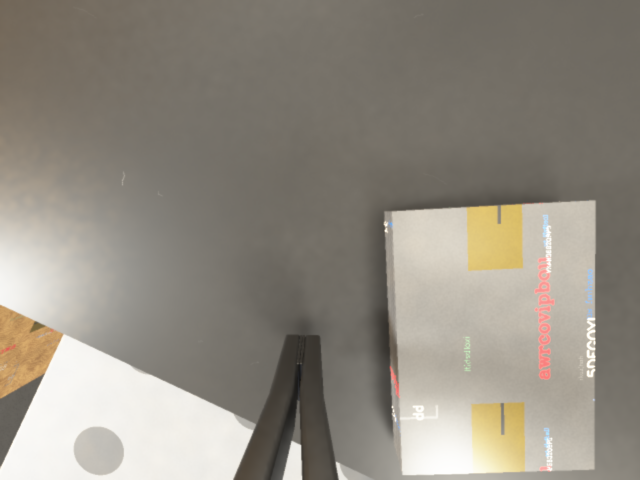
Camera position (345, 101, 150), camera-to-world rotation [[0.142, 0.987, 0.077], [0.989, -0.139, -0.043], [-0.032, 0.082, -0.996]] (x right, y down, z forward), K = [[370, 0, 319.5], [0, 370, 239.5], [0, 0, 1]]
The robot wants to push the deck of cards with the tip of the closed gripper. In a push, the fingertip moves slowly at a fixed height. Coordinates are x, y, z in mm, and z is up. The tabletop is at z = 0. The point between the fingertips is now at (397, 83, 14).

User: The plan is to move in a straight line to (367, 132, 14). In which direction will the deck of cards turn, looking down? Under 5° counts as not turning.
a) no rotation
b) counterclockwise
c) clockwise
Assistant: c
